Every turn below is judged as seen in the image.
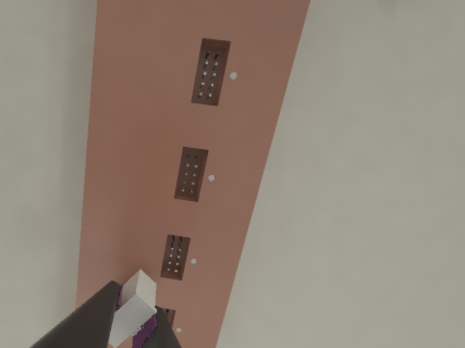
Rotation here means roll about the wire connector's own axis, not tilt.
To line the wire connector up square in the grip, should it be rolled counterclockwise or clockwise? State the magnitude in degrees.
Counterclockwise, 13°

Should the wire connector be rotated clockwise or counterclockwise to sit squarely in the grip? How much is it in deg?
Counterclockwise, 13°
